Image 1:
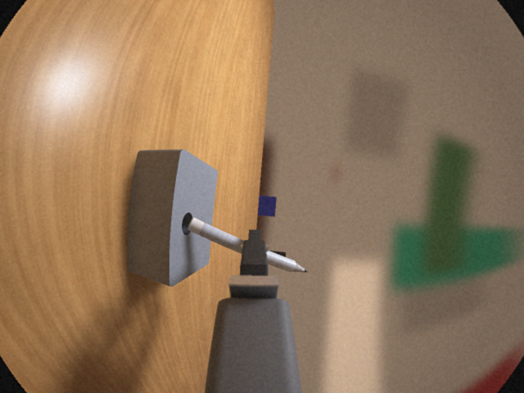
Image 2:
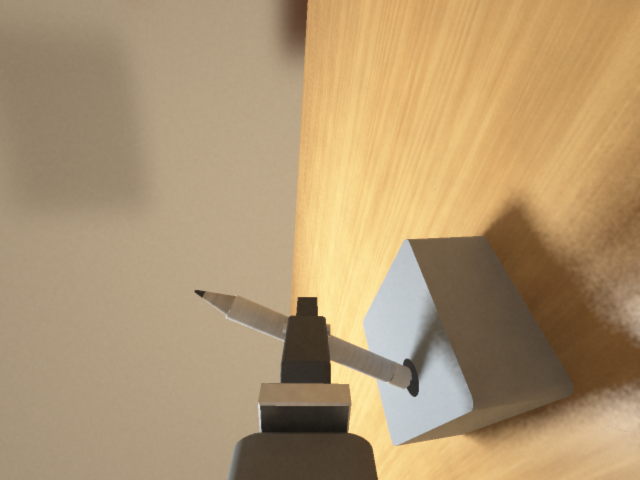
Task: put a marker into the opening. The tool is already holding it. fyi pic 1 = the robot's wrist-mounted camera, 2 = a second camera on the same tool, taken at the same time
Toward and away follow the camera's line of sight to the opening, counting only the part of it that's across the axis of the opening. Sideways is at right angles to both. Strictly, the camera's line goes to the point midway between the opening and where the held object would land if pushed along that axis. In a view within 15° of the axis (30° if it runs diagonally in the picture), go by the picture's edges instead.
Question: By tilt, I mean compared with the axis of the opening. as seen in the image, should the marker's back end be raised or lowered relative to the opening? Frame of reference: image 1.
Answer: it should be raised.
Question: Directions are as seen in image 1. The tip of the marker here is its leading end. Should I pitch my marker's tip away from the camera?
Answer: Yes.
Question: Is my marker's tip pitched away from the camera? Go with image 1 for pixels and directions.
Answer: No.
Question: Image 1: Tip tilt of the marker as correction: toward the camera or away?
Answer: As correction, the tip should be tilted 23° away from the camera.
